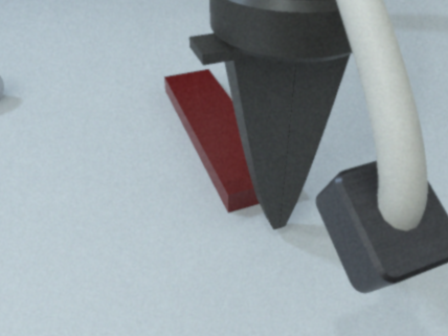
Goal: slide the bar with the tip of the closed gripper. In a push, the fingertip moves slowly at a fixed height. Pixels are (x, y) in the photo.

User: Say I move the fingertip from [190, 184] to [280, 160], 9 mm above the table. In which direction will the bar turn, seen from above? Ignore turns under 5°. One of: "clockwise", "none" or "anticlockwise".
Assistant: anticlockwise

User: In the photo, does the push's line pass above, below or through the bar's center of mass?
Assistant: Below it

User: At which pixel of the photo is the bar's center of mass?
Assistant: [216, 126]
